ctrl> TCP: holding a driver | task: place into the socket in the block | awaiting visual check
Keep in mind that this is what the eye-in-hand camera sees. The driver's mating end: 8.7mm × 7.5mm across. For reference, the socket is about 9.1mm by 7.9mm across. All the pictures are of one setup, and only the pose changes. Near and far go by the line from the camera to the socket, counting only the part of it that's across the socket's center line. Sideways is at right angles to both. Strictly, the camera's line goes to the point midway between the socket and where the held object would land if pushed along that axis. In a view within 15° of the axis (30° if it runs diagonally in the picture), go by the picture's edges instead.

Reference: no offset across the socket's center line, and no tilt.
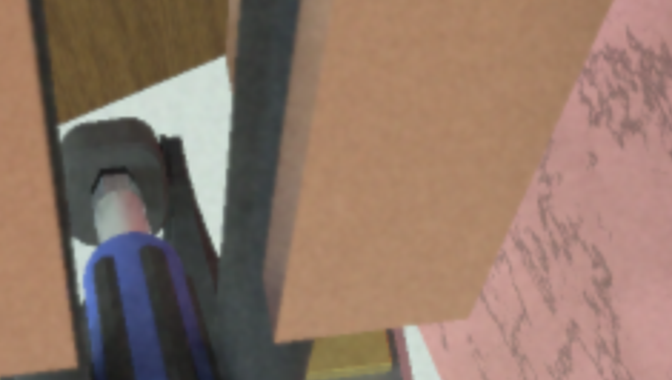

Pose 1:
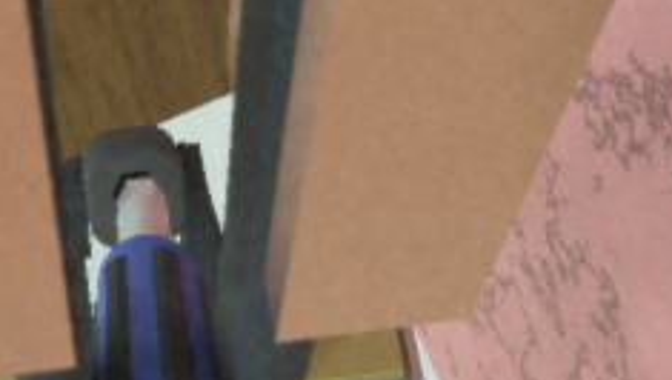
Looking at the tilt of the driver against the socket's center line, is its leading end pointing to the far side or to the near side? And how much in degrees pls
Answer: 0°

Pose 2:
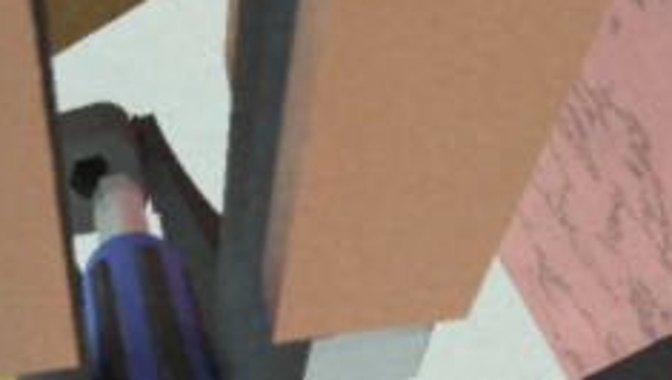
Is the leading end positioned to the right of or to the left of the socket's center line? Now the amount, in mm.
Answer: Right, 3.5 mm
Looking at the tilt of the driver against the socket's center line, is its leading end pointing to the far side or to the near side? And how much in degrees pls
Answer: Far side, 3°

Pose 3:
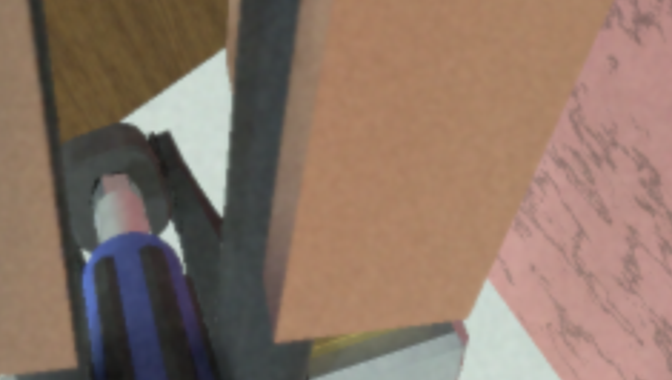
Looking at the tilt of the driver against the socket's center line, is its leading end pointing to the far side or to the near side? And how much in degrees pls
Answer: Near side, 1°

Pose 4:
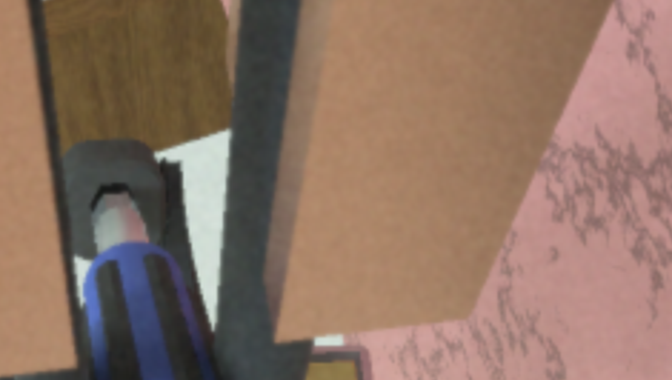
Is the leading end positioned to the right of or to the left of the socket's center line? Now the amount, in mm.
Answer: 0.0 mm
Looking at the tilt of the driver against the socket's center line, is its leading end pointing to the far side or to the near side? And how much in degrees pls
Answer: 0°

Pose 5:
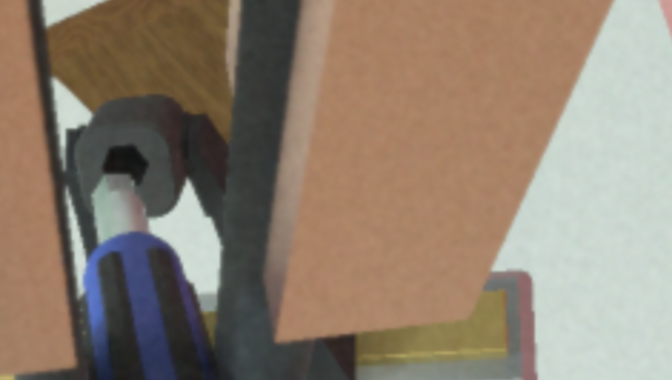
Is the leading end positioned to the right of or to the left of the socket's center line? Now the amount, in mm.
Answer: Right, 0.9 mm
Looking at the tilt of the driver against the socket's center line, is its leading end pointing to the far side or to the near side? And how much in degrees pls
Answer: Far side, 9°

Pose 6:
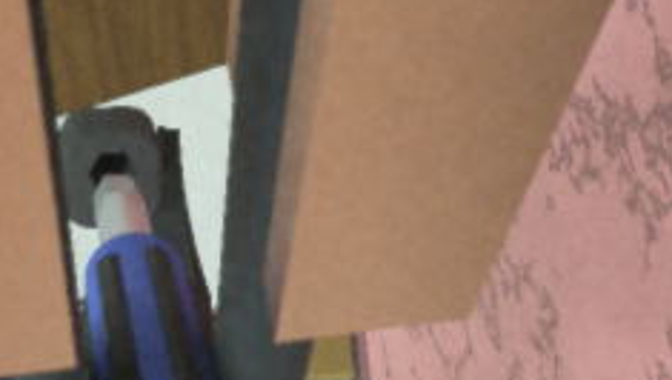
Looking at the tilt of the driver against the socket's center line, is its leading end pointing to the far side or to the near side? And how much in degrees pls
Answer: 0°

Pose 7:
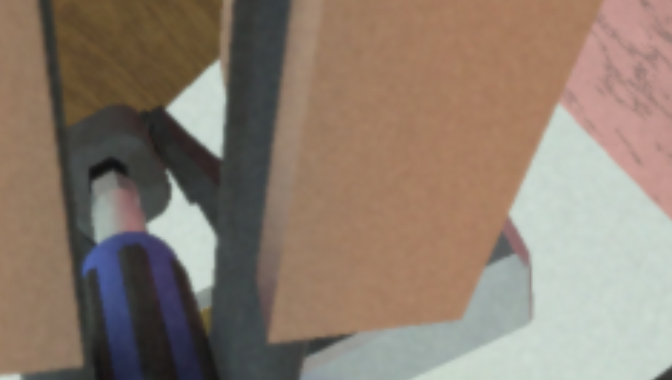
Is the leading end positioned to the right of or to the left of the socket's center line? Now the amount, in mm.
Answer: 0.0 mm
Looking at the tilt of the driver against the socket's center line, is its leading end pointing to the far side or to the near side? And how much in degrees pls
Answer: 0°
